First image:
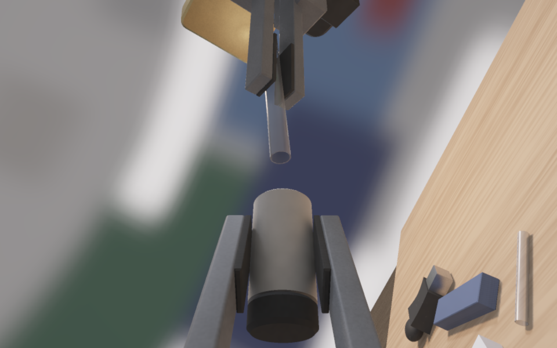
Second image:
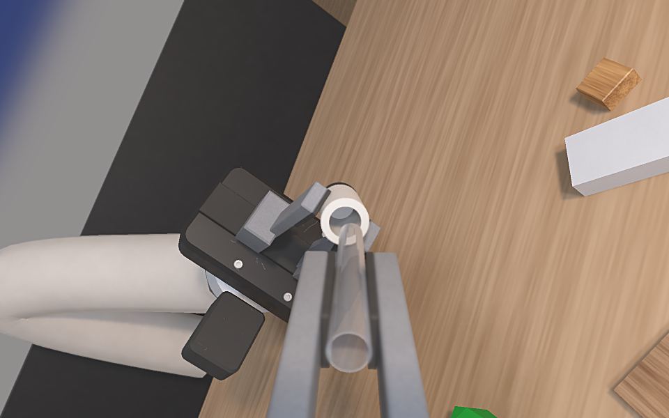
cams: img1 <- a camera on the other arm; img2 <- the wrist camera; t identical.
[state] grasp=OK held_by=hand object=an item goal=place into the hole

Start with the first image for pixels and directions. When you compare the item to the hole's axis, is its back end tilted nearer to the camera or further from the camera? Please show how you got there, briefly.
Tip at (280, 157)
30 mm back along its center line: (275, 100)
If it were straight, that would be at (280, 103)
The difference has a component of 3.2 px nearer to the camera
At about 1.95 px/mm, that's 3.2 / 1.95 = 1.6 mm
Its back end leans asin(1.6 / 30) = 3° that way, so its tip points further from the camera
So: nearer
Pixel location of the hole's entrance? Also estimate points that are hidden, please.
(282, 205)
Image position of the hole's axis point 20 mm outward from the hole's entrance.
(282, 158)
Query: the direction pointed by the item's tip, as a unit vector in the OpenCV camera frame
[0.07, 0.80, -0.60]
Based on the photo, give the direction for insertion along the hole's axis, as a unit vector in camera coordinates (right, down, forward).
[-0.01, 0.77, -0.64]
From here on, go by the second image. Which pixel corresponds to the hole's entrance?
(345, 222)
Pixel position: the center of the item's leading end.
(351, 234)
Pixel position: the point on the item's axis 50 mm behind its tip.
(349, 298)
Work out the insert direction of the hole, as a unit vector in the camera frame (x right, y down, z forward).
[-0.05, -0.22, 0.98]
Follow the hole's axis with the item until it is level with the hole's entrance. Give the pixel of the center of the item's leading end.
(345, 218)
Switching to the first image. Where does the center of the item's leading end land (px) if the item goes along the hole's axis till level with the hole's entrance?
(280, 207)
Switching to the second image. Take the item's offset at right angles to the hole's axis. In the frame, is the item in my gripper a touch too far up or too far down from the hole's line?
up
